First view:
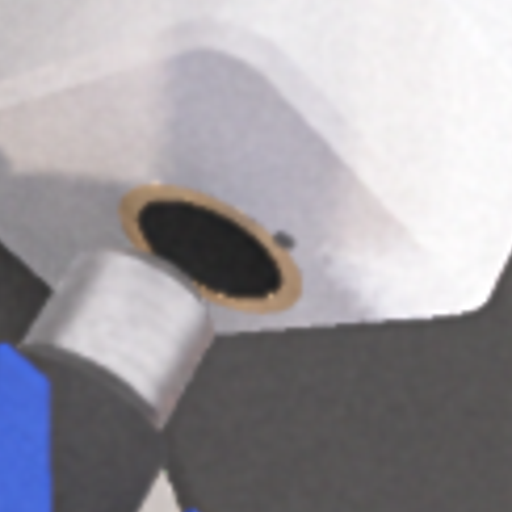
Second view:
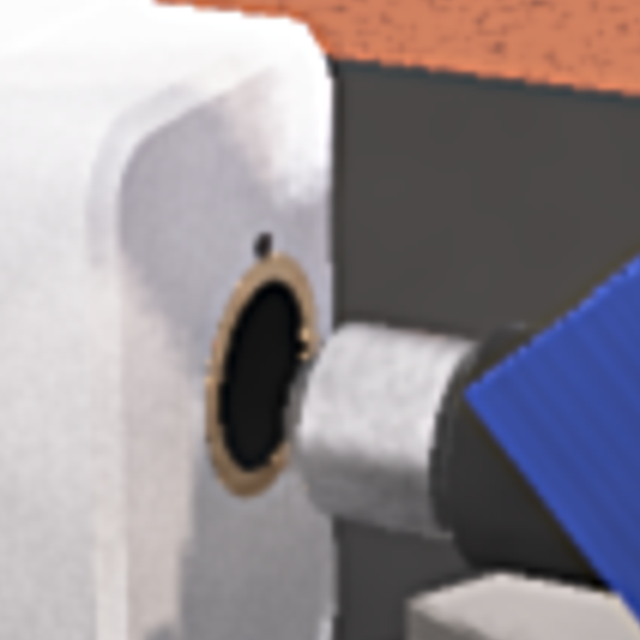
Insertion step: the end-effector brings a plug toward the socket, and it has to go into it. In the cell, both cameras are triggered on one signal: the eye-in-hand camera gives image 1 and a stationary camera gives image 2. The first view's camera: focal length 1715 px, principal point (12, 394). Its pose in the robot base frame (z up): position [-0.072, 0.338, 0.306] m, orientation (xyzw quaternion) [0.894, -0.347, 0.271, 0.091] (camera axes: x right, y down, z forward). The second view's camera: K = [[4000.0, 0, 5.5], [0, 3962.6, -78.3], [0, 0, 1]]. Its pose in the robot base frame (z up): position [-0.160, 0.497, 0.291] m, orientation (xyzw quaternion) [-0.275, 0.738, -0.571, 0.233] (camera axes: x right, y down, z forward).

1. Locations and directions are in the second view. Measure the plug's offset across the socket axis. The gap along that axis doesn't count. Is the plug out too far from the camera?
No
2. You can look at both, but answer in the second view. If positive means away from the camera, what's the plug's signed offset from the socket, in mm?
-2 mm
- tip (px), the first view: (152, 282)
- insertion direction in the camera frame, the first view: [0.48, -0.81, 0.34]
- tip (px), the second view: (315, 414)
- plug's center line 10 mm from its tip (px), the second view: (445, 437)
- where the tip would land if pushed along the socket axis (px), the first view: (181, 232)
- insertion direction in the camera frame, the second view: [-0.86, -0.10, 0.50]
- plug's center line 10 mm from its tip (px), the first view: (98, 374)
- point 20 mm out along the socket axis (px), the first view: (103, 435)
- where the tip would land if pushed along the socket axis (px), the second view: (245, 402)
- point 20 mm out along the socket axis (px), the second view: (519, 419)
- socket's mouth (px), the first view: (209, 250)
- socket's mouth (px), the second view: (262, 375)
